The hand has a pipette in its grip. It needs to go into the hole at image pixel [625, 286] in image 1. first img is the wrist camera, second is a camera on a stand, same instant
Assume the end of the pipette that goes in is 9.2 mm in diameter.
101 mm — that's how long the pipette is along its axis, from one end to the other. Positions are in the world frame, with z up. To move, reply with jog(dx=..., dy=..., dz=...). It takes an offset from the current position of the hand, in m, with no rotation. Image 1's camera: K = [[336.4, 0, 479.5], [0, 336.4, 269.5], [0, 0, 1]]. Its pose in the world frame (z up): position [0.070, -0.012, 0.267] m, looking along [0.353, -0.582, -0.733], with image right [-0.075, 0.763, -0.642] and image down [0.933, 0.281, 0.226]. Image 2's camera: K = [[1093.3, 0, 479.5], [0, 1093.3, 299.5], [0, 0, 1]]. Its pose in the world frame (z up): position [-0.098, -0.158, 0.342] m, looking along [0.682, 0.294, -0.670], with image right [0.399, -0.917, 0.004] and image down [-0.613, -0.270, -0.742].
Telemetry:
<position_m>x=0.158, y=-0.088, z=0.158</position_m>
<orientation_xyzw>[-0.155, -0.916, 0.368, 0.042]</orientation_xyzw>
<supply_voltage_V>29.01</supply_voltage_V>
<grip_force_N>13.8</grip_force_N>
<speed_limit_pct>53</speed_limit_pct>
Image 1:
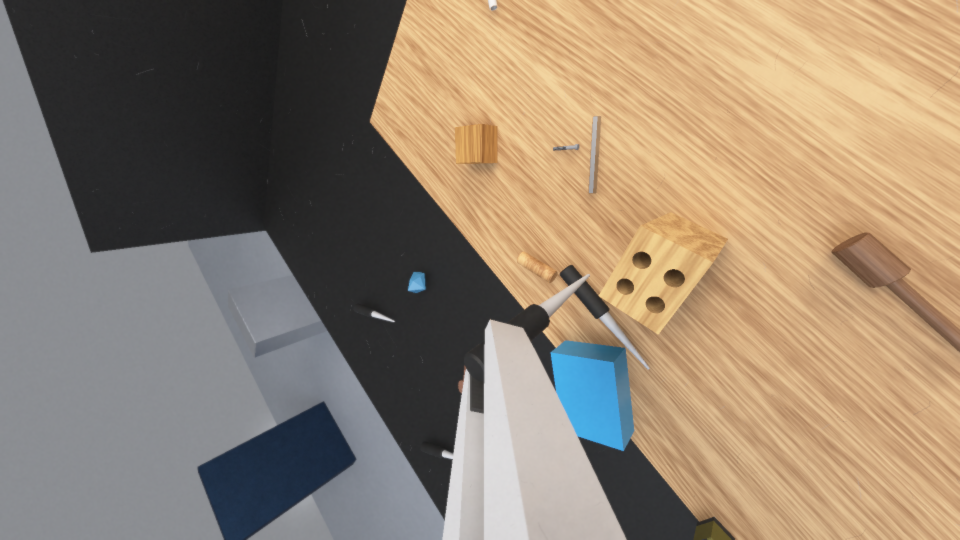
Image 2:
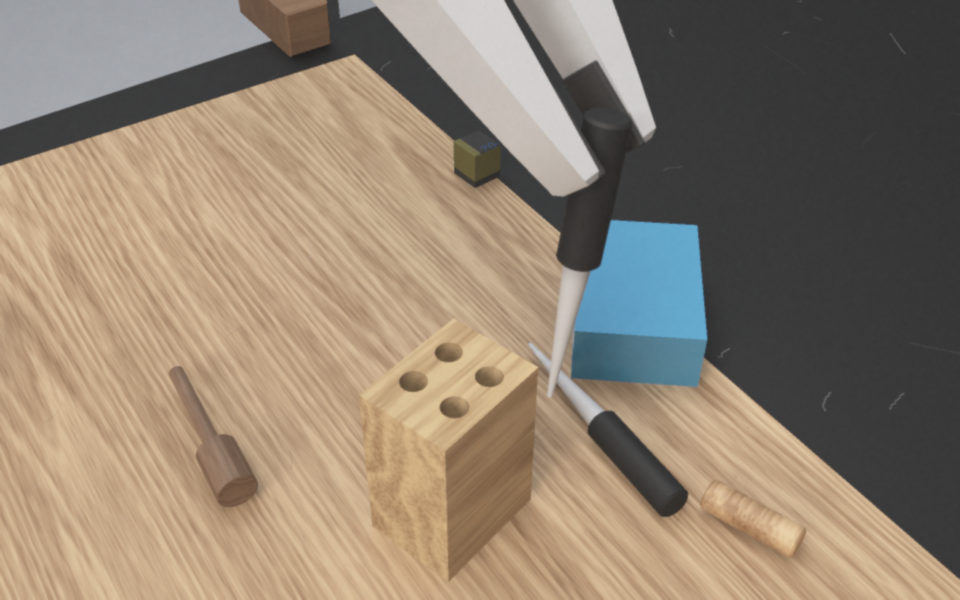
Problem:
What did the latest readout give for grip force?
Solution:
13.8 N
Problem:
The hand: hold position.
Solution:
jog(dx=0.000, dy=0.000, dz=0.000)
